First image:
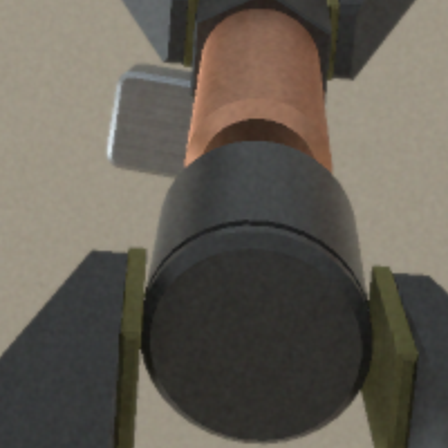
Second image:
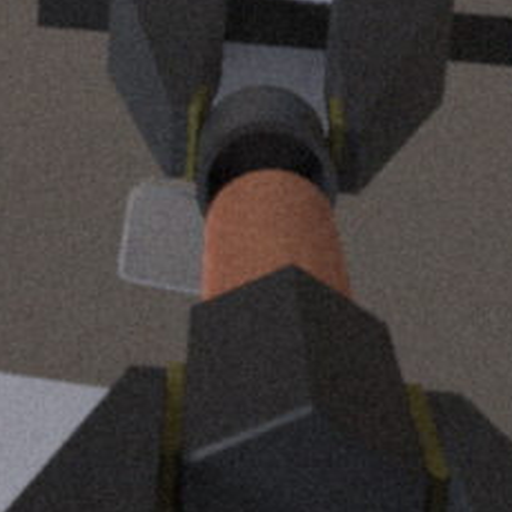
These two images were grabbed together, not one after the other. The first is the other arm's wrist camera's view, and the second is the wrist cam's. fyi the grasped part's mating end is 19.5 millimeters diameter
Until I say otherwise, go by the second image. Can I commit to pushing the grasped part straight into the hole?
Yes. It's lined up and straight, so slide it straight in.
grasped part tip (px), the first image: (258, 174)
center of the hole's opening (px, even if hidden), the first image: (256, 233)
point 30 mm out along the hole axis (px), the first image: (258, 135)
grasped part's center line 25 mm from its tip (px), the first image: (259, 105)
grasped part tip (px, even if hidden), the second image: (270, 227)
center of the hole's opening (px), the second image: (266, 189)
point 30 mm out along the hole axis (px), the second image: (273, 261)
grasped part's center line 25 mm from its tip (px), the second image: (276, 297)
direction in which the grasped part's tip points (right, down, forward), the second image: [0.07, -0.21, 0.98]
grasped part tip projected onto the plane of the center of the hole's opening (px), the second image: (266, 189)
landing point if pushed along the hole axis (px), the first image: (256, 233)
